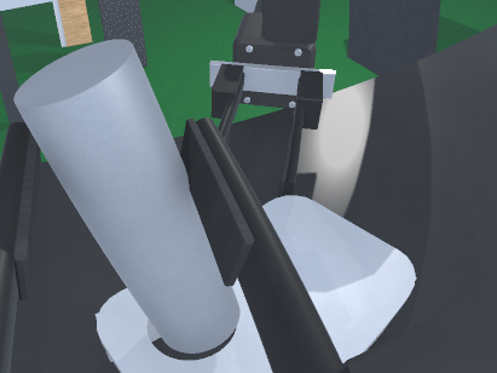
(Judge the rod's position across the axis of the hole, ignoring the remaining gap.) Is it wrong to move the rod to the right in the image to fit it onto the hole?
Yes

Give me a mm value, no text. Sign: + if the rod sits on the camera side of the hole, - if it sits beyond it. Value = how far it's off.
1

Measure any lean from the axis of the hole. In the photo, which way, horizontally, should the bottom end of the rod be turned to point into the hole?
Left

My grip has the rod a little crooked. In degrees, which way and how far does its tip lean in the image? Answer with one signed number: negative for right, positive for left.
-15°

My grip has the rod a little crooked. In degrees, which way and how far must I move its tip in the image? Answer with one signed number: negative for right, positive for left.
15°
